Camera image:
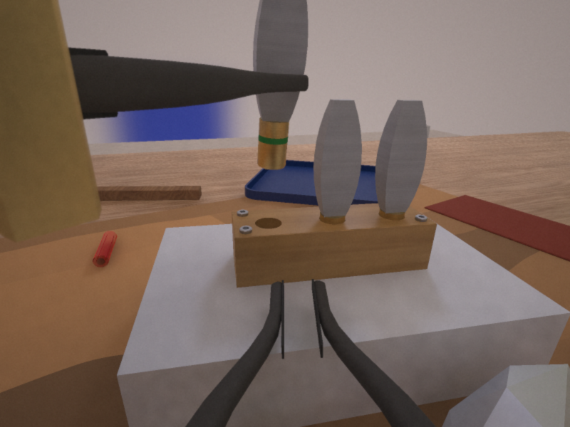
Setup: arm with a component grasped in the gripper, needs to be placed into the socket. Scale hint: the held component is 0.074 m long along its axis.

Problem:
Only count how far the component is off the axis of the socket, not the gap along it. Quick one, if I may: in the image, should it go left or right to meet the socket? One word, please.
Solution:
left

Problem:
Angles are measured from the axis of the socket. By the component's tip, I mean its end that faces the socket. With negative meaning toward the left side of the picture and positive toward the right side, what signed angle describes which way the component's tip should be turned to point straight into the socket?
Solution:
+4°

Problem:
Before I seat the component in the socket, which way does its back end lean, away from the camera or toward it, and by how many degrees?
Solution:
Toward the camera, by 5 degrees.

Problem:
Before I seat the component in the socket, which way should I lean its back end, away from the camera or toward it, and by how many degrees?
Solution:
Away from the camera, by 5 degrees.

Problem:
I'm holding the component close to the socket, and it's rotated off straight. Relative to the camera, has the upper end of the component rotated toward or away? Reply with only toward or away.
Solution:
toward
